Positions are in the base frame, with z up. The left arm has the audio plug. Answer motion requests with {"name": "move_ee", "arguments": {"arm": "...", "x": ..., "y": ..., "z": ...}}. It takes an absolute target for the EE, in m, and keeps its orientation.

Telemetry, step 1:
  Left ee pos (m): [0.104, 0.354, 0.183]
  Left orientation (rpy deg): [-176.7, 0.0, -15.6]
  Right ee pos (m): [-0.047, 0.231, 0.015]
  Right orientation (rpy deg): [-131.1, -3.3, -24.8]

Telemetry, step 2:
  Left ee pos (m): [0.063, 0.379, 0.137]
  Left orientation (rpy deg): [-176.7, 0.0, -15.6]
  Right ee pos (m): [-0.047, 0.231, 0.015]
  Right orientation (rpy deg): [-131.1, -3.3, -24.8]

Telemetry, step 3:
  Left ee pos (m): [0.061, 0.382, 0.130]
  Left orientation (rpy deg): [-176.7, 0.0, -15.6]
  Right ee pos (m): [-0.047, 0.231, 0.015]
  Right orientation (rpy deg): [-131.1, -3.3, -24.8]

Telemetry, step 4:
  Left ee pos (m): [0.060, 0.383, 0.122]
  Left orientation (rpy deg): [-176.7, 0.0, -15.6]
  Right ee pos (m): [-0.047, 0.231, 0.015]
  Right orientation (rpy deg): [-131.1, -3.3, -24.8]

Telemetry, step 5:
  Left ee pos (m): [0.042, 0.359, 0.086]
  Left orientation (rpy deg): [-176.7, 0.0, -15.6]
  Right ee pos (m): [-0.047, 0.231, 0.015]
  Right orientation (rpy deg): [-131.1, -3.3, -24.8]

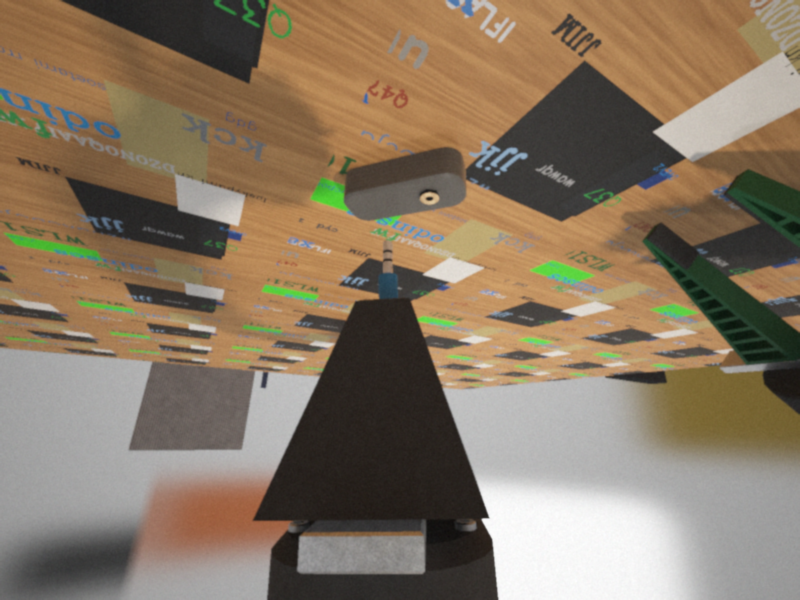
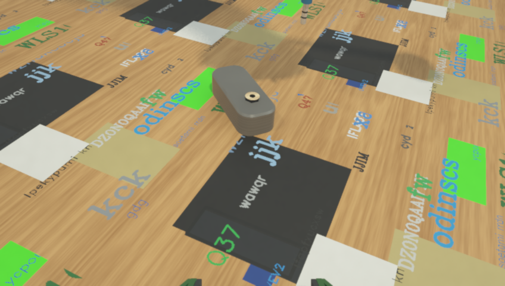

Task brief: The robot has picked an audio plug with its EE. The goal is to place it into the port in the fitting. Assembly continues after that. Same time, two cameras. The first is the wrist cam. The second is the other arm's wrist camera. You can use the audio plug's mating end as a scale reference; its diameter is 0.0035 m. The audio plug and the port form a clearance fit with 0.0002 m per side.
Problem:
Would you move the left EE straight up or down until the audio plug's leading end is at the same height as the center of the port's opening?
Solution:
{"name": "move_ee", "arguments": {"arm": "left", "x": 0.042, "y": 0.359, "z": 0.044}}

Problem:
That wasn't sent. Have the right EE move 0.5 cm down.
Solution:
{"name": "move_ee", "arguments": {"arm": "right", "x": -0.047, "y": 0.231, "z": 0.010}}

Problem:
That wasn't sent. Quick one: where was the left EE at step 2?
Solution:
[0.063, 0.379, 0.137]
